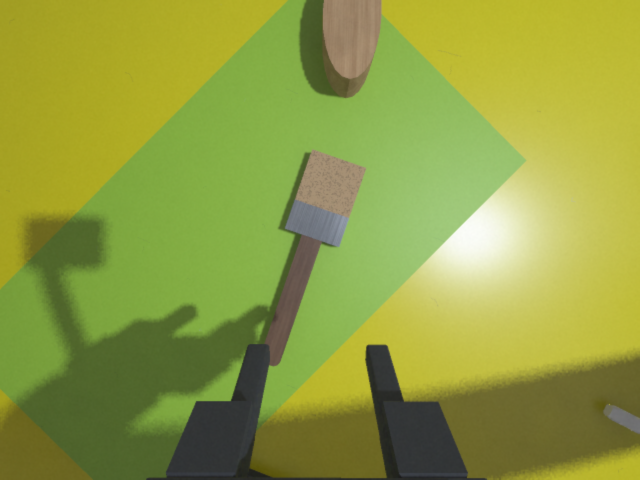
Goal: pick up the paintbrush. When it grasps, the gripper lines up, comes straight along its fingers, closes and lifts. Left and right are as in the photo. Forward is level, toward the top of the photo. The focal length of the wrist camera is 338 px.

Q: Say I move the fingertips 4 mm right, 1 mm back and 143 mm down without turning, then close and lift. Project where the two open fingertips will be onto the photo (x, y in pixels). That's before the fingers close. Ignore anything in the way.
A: (296, 300) and (348, 300)

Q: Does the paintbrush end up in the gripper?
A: No
